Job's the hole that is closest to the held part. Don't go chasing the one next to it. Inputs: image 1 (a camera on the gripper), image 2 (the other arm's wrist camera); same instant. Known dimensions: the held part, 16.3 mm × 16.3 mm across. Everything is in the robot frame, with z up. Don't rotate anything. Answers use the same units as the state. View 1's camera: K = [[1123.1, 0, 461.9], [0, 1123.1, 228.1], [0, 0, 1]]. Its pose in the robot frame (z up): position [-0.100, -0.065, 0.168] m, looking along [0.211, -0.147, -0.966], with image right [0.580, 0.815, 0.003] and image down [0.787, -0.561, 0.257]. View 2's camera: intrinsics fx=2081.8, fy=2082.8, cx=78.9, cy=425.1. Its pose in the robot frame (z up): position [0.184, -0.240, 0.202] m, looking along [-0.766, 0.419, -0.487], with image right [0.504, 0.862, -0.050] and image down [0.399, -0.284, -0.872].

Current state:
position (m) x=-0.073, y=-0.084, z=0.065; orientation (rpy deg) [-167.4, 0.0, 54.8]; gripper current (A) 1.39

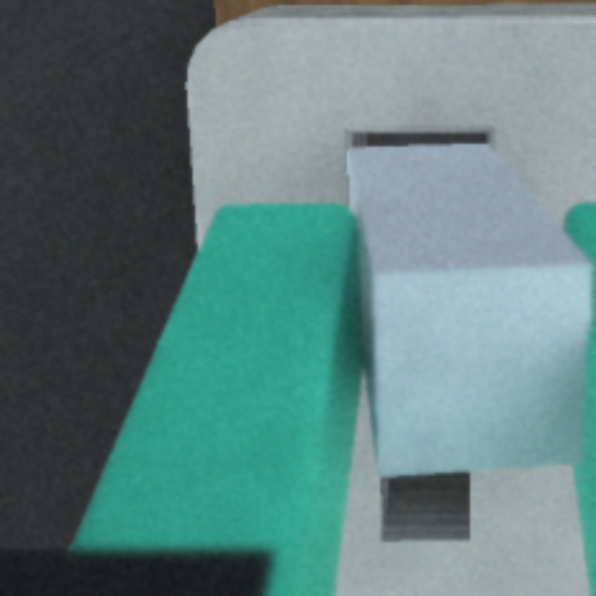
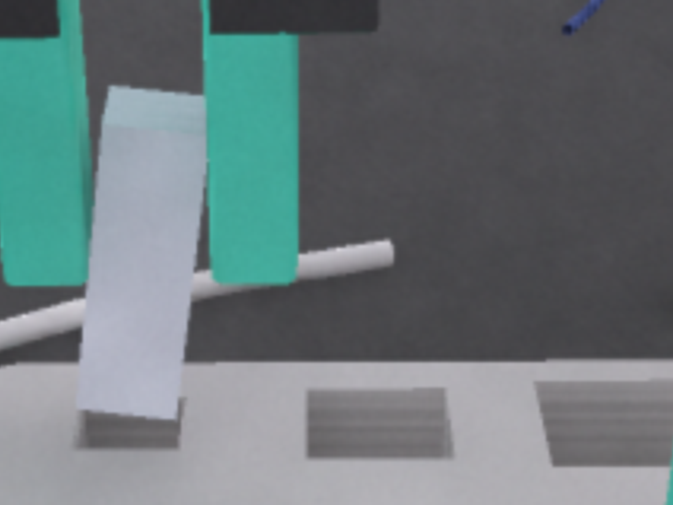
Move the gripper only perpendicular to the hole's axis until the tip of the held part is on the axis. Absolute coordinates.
x=-0.073, y=-0.084, z=0.065
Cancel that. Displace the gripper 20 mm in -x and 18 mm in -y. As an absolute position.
x=-0.093, y=-0.102, z=0.065
